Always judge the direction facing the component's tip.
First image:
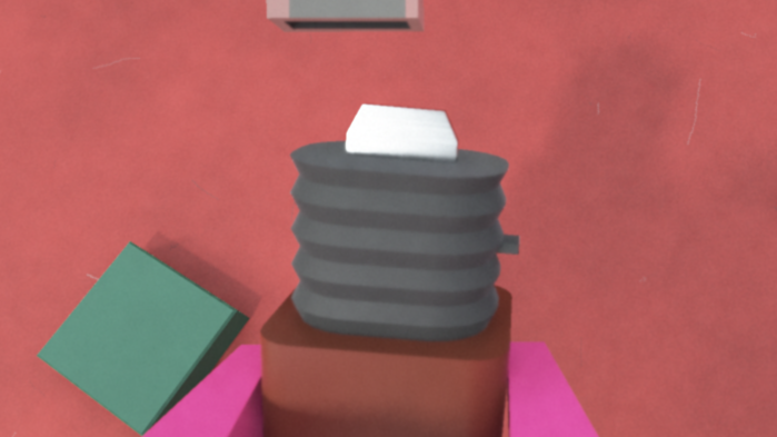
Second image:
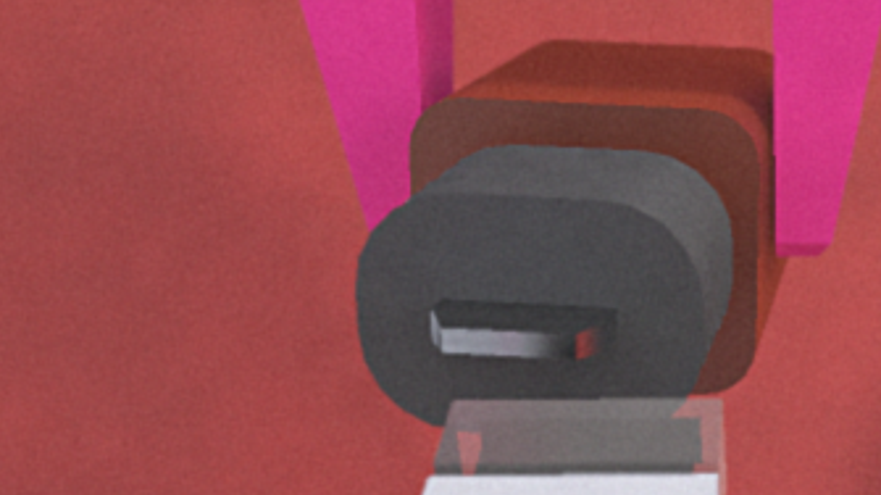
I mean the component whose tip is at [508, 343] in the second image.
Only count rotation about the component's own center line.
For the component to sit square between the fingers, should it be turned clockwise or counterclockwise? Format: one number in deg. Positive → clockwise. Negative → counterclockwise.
-2
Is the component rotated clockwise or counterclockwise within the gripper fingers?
clockwise
